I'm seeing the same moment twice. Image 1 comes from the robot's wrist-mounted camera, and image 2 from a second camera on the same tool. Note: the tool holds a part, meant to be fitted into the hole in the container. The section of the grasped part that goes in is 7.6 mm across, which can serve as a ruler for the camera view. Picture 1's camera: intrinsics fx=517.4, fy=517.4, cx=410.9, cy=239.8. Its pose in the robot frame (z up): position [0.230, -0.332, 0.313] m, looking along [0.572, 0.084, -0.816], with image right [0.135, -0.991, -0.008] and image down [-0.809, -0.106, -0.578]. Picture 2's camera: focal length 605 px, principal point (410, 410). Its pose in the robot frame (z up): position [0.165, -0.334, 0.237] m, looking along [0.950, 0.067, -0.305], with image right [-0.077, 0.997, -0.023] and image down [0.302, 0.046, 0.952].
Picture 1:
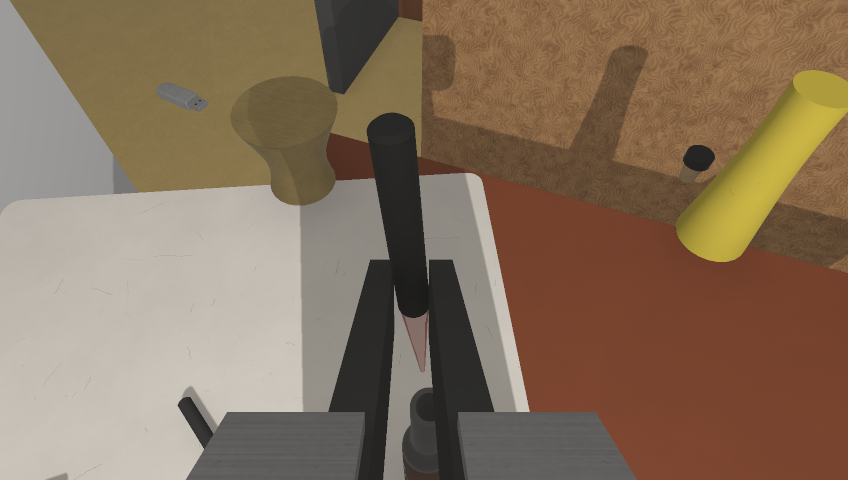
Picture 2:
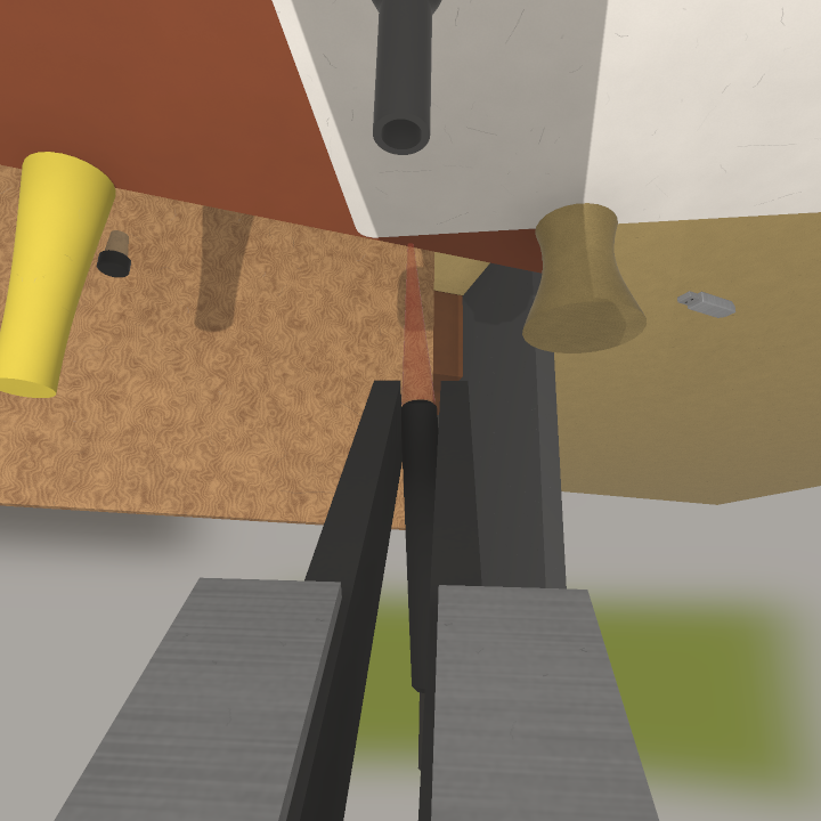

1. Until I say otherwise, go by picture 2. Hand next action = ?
Tilt the part's tail end 4° left and 2° toward the camera, pivoting on its tip. Shift the part 3 mm left and 2 mm toward the camera. Then push it straight in.
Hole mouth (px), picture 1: (429, 406)
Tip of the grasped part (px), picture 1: (422, 370)
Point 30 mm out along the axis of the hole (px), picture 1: (431, 377)
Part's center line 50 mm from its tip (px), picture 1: (411, 284)
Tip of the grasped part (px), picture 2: (410, 245)
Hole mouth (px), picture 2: (401, 134)
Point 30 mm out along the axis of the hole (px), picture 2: (397, 236)
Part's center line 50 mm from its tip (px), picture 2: (420, 447)
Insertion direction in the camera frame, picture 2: [0.02, -0.95, 0.30]
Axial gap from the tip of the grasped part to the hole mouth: 31 mm
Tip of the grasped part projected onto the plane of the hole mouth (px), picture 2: (413, 139)
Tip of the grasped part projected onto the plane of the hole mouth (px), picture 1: (421, 401)
